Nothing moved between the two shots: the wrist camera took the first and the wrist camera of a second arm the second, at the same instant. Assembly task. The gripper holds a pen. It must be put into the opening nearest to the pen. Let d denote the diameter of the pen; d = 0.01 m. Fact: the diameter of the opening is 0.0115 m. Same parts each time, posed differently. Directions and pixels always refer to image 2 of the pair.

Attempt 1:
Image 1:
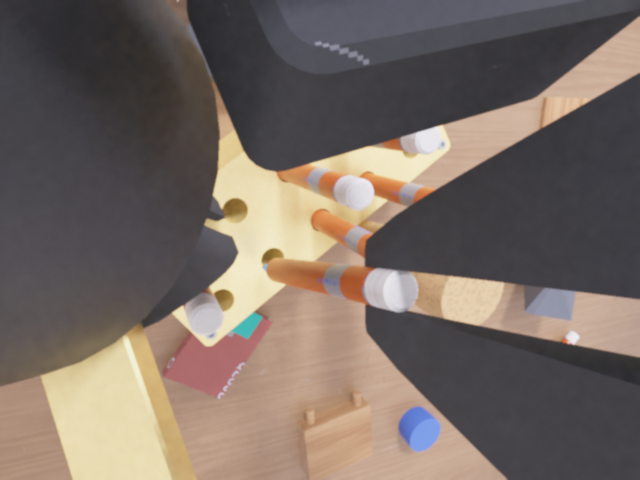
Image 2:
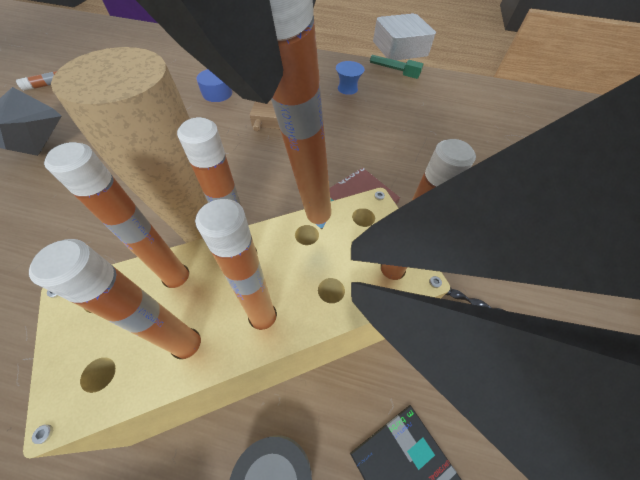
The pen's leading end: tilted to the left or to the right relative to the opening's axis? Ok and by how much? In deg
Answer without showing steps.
right, 6 degrees

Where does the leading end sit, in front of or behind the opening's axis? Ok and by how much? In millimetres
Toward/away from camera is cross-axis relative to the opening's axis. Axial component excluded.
in front, 1 mm

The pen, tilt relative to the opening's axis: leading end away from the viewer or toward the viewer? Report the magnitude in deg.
away, 14 degrees

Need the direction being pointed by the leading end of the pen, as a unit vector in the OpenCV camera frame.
[0.07, 0.31, 0.95]

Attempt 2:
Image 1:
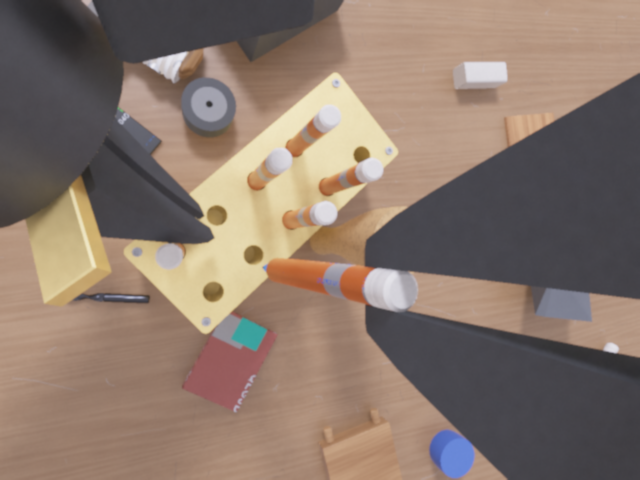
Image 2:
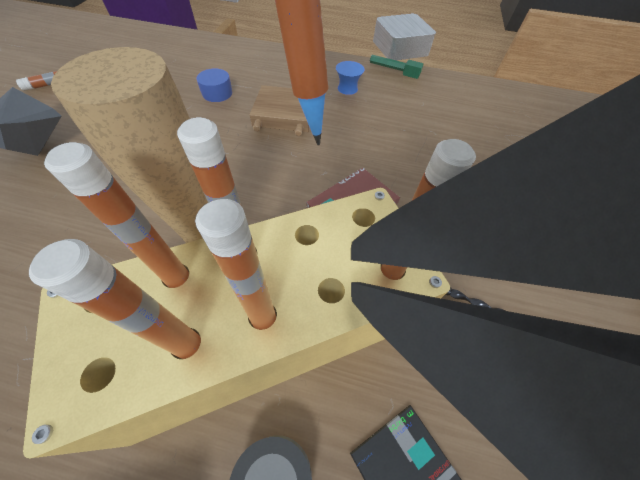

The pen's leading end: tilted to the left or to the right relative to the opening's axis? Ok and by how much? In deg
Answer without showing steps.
right, 9 degrees

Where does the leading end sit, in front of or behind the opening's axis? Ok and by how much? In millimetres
behind, 3 mm

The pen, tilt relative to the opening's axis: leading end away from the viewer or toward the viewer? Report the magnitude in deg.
toward, 3 degrees

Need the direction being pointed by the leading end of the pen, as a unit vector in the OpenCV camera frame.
[0.12, 0.58, 0.81]
